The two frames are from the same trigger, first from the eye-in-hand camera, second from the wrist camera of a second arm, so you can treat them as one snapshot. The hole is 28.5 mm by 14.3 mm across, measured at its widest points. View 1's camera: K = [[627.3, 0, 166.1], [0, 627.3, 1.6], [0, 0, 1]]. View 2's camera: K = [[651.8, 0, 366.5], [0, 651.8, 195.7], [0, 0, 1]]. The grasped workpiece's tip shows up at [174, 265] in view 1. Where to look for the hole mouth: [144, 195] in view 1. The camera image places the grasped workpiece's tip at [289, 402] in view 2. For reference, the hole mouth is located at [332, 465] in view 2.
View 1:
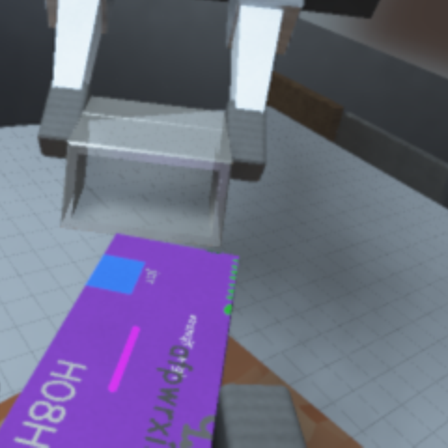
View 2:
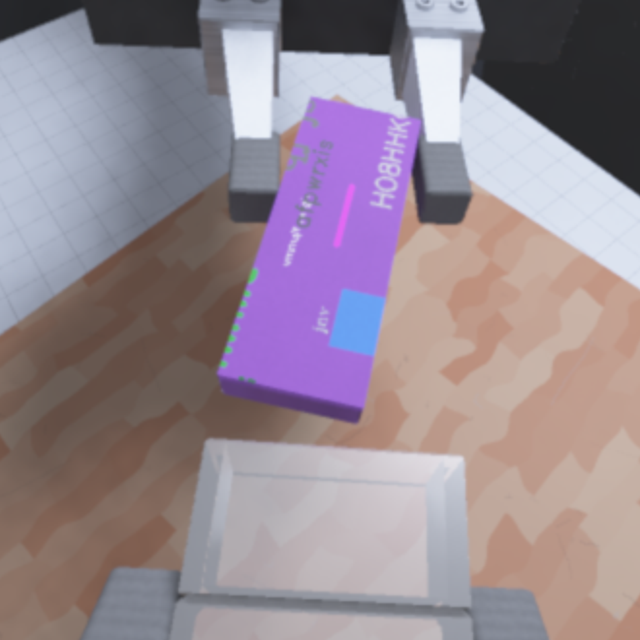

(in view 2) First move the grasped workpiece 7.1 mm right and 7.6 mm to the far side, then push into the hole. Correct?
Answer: No. That move goes the wrong way. Tilt the grasped workpiece's rear end 8.8° left and 3.3° to the far side, pivoting on its tip. Shift the grasped workpiece 7.1 mm right and 7.6 mm to the near side. Then push it straight in.
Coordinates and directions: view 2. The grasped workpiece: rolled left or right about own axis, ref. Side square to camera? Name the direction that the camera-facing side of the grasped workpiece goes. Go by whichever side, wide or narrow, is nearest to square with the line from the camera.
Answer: left
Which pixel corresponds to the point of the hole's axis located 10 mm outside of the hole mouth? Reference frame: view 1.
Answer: [140, 220]
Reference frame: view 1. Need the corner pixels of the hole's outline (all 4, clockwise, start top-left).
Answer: [77, 153], [219, 171], [211, 237], [71, 219]
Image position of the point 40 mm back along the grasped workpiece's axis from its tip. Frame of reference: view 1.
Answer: [118, 425]
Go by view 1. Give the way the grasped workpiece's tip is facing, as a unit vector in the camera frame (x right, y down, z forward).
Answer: [0.18, -0.08, 0.98]
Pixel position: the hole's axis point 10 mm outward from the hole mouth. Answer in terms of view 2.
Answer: [337, 394]
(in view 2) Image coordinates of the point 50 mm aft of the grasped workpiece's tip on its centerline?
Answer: [354, 156]
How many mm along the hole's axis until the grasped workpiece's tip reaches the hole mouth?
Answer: 11.0 mm
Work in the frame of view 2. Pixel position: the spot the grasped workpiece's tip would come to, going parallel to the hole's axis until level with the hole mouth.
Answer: [281, 475]
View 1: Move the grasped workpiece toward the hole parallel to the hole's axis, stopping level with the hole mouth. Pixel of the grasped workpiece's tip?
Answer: [176, 234]
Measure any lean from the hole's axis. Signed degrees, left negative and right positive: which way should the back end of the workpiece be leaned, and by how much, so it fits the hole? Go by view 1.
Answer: +8.7°
